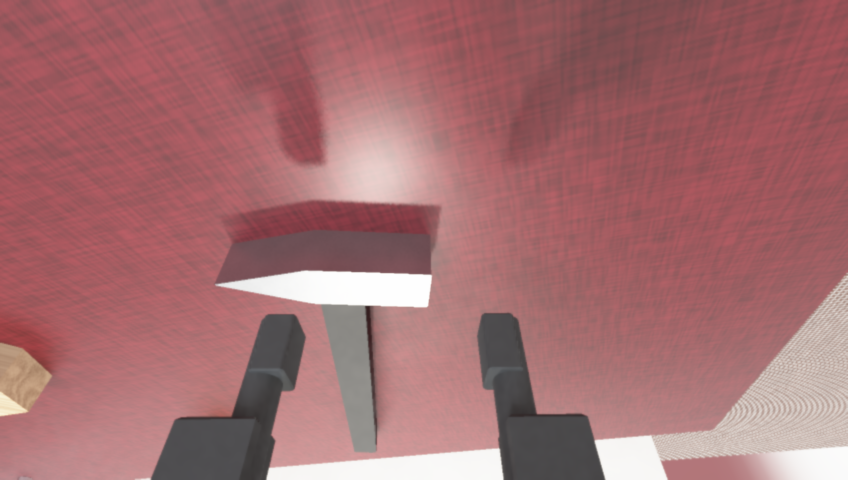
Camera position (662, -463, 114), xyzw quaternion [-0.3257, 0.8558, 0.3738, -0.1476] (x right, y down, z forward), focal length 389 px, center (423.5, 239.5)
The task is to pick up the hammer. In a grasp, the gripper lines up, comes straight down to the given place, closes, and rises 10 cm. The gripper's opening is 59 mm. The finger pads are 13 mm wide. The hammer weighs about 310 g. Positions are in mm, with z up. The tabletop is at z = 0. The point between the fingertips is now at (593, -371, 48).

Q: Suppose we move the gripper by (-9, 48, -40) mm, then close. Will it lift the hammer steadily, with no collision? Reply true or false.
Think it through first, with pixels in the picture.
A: Open fingertips: (286, 297) and (409, 296)
Their height above the table: 7 mm
Way in: clear.
The fingers overlap it by 9 mm from their tips.
Width at the pads: 19 mm
Once gripped, the pads press on it head-on.
Weight: about 310 g
Center of mass: (350, 296), 5 mm horizontally from the middle of where it's gripped
The pads can hold that.
Answer: true

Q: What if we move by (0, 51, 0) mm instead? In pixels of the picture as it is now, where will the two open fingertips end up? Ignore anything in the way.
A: (239, 374) and (385, 373)

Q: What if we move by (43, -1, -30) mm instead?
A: (205, 199) and (384, 199)
